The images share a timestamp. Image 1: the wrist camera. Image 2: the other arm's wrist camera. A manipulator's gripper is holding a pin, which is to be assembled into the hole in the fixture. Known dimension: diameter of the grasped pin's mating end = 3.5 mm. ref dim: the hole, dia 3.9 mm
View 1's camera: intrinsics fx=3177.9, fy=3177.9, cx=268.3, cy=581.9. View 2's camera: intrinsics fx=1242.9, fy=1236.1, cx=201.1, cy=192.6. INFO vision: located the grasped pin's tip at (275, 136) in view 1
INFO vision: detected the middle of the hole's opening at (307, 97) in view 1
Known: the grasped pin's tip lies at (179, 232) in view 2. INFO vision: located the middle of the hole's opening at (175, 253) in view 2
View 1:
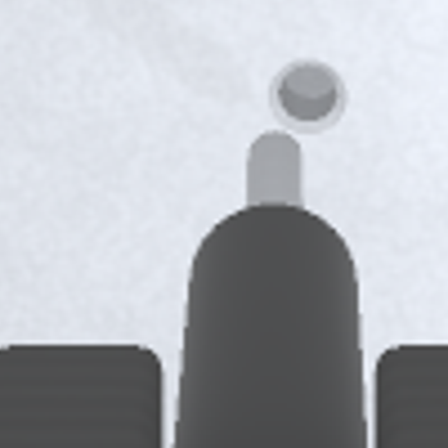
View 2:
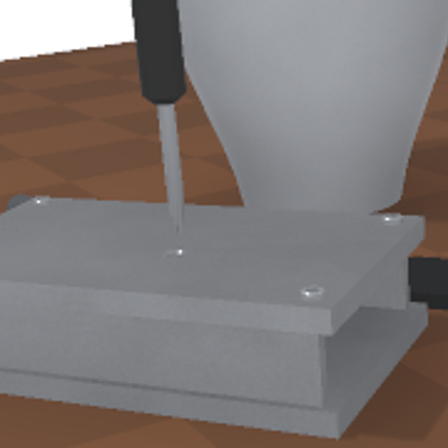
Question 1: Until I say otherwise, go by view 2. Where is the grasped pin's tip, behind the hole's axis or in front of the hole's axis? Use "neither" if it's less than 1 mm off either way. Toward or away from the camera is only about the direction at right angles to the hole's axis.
behind

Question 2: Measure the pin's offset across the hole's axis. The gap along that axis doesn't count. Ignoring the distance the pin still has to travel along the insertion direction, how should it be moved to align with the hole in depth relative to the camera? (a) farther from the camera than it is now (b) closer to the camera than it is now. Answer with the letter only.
b

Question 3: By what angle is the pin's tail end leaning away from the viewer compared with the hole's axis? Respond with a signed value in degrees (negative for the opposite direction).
-6

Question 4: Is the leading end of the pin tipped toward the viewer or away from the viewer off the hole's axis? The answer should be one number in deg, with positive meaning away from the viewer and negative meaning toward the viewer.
6

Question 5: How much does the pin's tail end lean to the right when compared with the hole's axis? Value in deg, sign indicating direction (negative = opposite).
-1

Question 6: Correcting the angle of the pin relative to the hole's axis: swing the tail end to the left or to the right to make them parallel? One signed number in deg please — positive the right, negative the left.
1

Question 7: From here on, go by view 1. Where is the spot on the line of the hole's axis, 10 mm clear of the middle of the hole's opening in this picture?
(300, 152)

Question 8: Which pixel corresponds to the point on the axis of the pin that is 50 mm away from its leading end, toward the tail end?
(271, 395)

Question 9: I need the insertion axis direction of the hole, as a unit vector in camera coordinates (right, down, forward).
[0.06, -0.48, 0.87]

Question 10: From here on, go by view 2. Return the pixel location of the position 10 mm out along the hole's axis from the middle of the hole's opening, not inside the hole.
(170, 208)

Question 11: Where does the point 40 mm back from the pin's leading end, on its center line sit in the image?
(159, 53)

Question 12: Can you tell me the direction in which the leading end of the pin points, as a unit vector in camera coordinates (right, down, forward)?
[0.09, 0.93, 0.37]

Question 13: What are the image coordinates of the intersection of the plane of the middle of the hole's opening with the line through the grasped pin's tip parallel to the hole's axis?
(181, 250)

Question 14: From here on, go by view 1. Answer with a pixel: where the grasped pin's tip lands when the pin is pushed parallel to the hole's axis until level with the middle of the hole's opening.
(278, 114)
